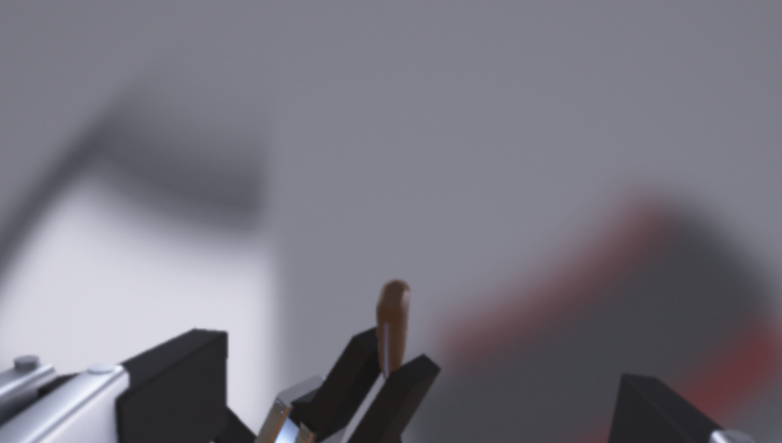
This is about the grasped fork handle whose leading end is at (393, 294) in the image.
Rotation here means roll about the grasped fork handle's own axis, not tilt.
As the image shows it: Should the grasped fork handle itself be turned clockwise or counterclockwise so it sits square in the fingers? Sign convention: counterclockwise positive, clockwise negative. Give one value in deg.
-29.2

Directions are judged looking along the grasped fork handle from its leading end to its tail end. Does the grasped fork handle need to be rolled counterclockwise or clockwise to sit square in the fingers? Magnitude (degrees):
Clockwise, 29.2 degrees

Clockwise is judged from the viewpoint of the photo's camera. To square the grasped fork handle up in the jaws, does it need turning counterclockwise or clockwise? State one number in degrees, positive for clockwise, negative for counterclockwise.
29.2

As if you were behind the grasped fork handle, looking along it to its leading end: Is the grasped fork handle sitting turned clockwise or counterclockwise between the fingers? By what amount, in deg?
Clockwise, 29.2 degrees
